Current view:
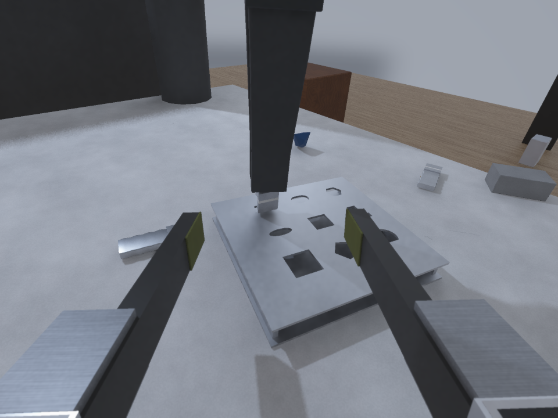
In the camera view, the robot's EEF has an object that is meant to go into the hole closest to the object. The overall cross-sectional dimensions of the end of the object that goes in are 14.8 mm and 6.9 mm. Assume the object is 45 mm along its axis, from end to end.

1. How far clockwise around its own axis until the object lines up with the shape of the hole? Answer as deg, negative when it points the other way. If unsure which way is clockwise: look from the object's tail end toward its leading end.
2
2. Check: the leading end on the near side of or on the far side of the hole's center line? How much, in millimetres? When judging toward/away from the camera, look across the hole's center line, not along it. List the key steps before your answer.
Leading end at (265, 208), hole at (263, 207)
Gap along the axis ≈ 1.8 mm
Pushed straight in, it lands at (265, 210)
Its miss has a component of 3.4 px to the near side
Scale that way ≈ 0.81 px/mm
Offset = 3.4 / 0.81 = 4.2 mm
Answer: near side, 4.2 mm
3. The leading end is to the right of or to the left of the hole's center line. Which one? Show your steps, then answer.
Leading end at (265, 208), hole at (263, 207)
Gap along the axis ≈ 1.8 mm
Pushed straight in, it lands at (265, 210)
Its miss has a component of 2.8 px right
Scale that way ≈ 1.42 px/mm
Offset = 2.8 / 1.42 = 2.0 mm
Answer: right
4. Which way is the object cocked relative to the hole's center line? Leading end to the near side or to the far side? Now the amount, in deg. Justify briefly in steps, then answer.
If it were straight, the object would be seen about 55° from end-on
It's seen about 54° from end-on
Its tail end leans 55 - 54 = 1° to the near side, so its leading end points to the far side
Answer: far side, 1°
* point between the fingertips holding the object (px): (267, 182)
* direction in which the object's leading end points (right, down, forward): [-0.07, 0.81, 0.58]
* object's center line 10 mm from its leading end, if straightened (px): (266, 196)
